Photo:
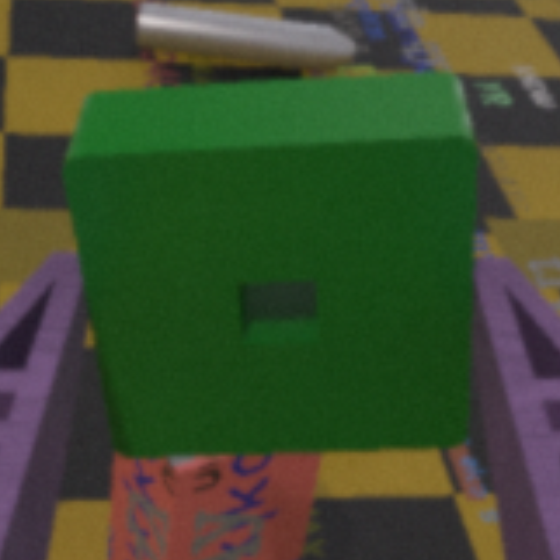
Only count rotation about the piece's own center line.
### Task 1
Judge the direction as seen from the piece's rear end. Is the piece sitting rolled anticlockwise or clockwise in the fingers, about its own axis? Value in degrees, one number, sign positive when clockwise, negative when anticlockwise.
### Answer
-4

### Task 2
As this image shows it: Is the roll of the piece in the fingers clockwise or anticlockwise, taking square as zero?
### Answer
Anticlockwise

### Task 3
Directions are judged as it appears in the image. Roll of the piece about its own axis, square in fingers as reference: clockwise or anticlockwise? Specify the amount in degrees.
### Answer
Anticlockwise, 4°

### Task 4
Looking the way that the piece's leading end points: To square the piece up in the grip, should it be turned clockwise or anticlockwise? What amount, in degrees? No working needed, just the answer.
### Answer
Clockwise, 4°
